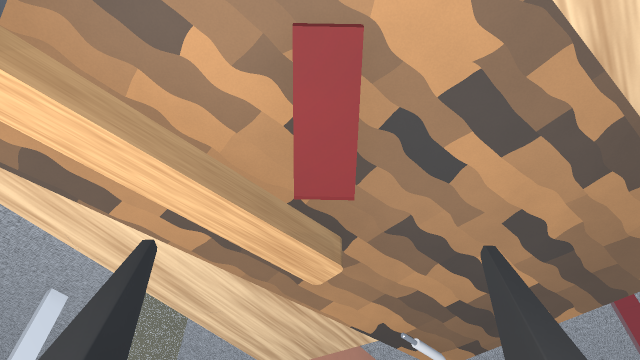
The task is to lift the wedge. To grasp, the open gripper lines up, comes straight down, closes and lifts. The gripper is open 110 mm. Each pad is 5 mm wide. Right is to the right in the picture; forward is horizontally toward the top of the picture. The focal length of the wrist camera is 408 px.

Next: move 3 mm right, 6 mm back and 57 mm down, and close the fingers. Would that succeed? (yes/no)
yes

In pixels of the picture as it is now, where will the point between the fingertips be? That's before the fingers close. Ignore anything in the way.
(326, 154)

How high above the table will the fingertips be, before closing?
12 mm

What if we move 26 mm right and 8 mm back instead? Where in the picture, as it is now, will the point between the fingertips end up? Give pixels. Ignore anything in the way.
(393, 261)

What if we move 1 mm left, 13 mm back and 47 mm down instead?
(317, 181)

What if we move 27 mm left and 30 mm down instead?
(250, 185)

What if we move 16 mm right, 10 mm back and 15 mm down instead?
(362, 231)

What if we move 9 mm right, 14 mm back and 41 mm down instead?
(340, 190)

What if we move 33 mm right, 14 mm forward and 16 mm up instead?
(433, 261)

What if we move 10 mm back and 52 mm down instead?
(320, 167)

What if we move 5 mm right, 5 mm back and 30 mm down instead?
(332, 195)
